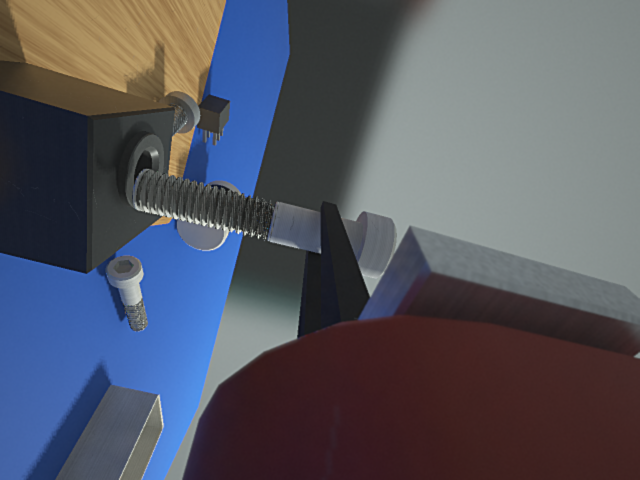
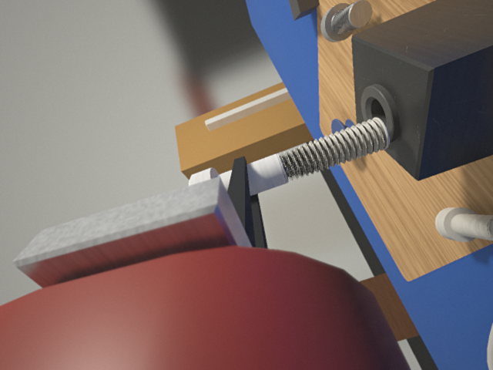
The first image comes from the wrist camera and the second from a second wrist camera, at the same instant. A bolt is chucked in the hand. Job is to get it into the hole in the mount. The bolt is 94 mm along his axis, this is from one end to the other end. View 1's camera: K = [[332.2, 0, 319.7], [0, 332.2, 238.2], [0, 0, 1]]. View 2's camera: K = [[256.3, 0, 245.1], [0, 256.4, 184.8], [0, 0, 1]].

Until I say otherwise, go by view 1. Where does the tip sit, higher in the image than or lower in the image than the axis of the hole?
Lower

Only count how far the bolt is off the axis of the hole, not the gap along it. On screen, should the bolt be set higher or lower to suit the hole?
higher

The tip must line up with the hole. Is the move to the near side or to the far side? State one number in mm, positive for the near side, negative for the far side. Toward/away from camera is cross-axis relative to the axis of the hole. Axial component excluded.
-14

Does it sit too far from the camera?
No.

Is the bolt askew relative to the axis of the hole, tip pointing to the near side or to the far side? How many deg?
2 degrees to the near side

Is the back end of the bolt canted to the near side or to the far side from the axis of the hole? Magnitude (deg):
2 degrees to the far side

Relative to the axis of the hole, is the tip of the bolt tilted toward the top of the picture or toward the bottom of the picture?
Down

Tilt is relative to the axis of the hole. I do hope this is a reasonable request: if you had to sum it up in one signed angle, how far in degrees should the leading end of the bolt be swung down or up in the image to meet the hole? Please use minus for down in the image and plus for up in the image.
+2°
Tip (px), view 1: [142, 189]
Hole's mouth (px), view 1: [147, 172]
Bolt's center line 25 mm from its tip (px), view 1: [211, 206]
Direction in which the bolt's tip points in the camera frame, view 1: [-0.96, -0.23, -0.14]
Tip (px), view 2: [381, 133]
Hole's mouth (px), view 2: [375, 116]
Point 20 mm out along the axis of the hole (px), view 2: [337, 130]
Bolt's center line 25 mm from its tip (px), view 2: [328, 151]
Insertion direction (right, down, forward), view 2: [0.93, -0.35, -0.10]
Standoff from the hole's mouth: 6 mm
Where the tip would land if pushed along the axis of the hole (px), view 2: [393, 128]
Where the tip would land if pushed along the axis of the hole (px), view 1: [125, 184]
